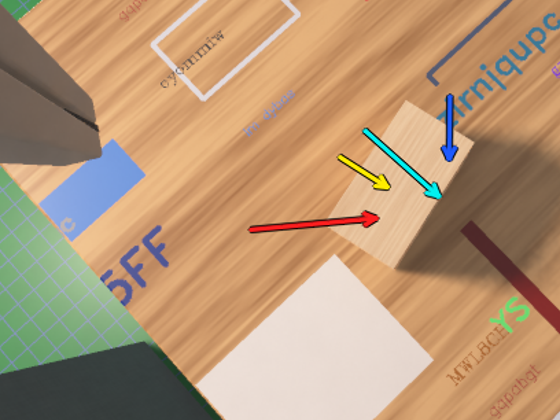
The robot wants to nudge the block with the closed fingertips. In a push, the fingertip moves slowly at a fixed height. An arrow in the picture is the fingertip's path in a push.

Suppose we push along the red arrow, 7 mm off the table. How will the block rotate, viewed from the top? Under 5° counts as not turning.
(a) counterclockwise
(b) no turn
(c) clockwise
a
